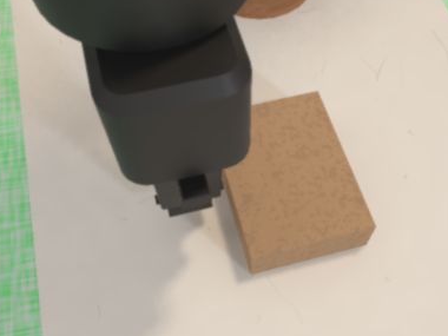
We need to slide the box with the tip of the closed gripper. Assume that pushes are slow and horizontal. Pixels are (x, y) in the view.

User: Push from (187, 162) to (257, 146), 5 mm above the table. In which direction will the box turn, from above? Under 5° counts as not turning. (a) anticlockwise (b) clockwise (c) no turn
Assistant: b
